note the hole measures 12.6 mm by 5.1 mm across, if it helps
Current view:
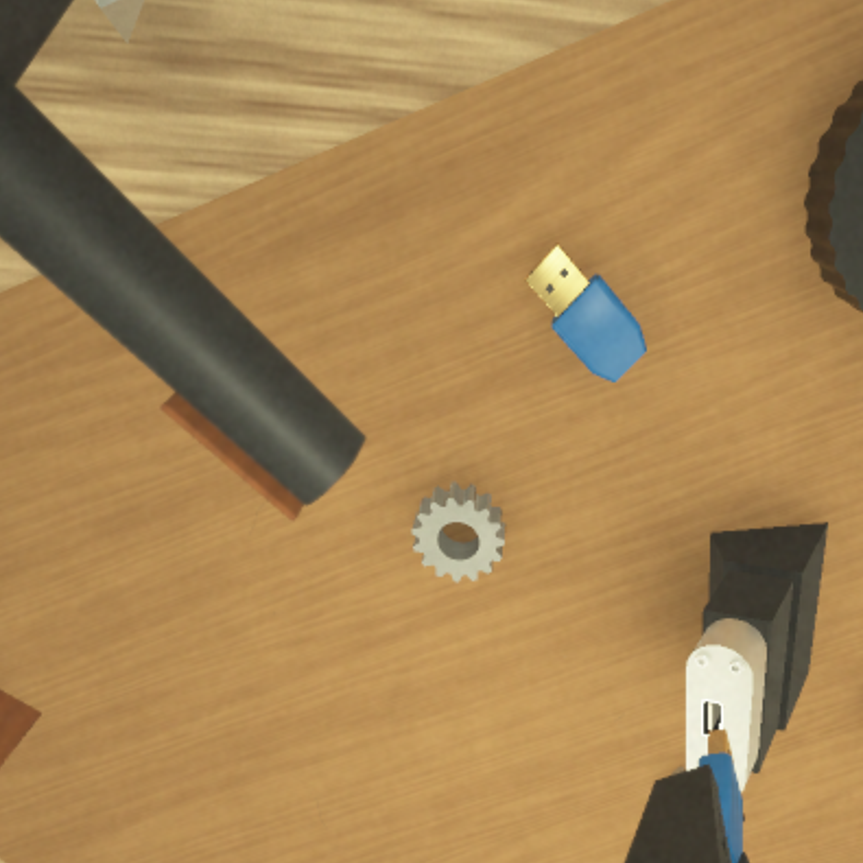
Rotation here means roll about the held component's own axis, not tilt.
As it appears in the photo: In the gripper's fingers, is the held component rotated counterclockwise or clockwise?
Clockwise

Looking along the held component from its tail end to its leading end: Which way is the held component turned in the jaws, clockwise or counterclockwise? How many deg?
Clockwise, 9°
